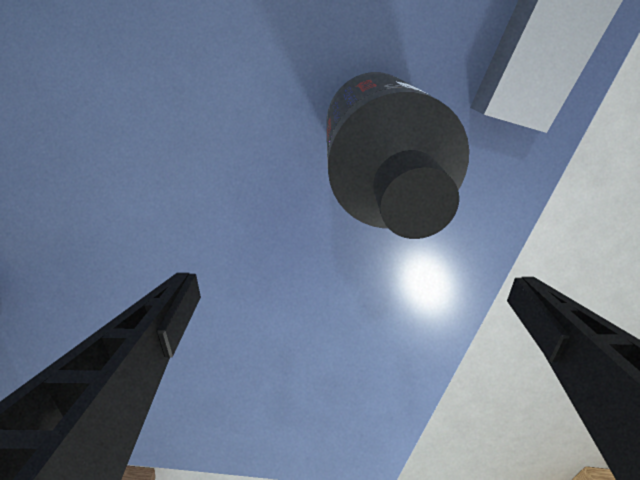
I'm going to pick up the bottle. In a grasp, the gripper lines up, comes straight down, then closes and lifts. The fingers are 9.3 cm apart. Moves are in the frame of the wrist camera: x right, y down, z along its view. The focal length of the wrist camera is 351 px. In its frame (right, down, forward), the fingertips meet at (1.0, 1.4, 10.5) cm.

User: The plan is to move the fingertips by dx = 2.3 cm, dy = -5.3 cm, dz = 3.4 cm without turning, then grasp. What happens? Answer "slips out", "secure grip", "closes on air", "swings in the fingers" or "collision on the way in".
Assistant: slips out

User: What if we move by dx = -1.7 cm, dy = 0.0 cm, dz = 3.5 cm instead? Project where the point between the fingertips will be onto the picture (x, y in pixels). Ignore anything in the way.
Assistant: (303, 275)

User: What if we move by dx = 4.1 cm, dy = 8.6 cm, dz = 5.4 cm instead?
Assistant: (432, 461)

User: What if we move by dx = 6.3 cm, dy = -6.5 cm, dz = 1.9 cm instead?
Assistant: (526, 95)
